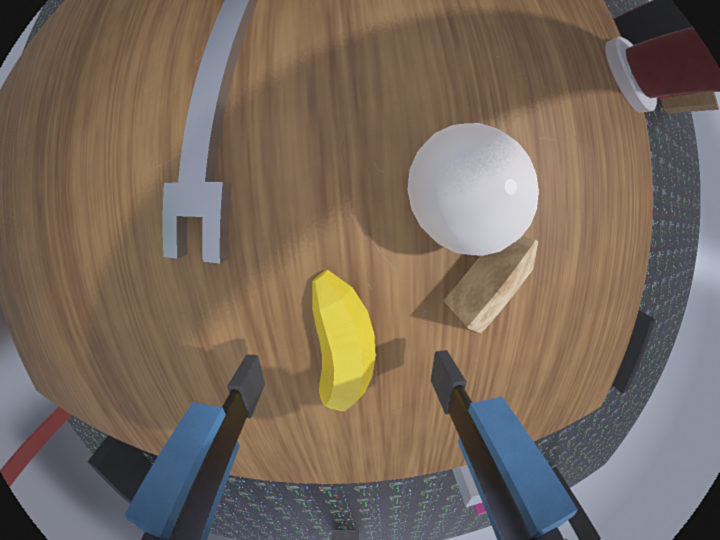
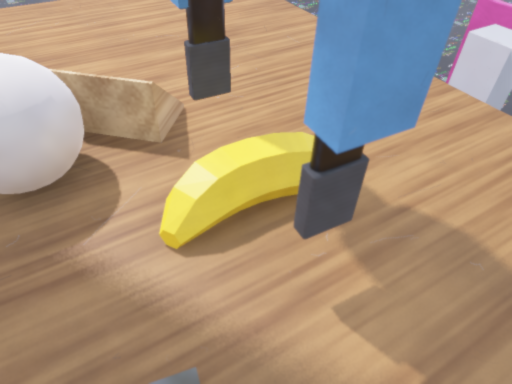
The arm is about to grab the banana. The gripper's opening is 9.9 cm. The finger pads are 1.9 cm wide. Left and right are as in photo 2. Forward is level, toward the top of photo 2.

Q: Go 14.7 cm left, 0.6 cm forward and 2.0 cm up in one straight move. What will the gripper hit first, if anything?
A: The wooden wedge
